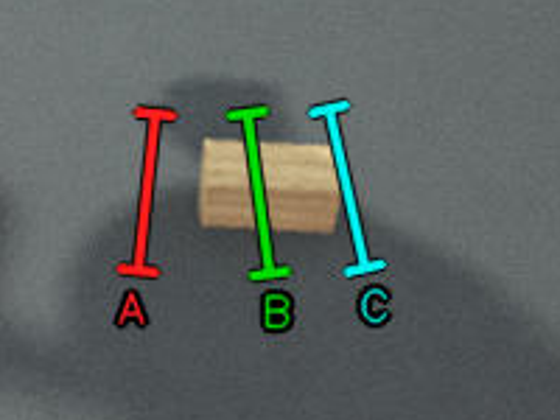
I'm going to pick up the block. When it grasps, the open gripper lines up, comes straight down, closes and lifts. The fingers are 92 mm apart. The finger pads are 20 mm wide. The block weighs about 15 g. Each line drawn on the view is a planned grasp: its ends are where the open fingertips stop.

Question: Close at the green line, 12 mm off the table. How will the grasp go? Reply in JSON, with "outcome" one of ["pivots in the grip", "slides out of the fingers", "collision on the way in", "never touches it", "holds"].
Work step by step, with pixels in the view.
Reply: Open fingertips: (269, 273) and (247, 113)
Way in: clear.
The fingers overlap it by 7 mm from their tips.
Width at the pads: 26 mm
Once gripped, the pads press on it head-on.
Weight: about 15 g
Center of mass: (267, 185), 4 mm horizontally from the middle of where it's gripped
The pads can hold that.
Answer: {"outcome": "holds"}
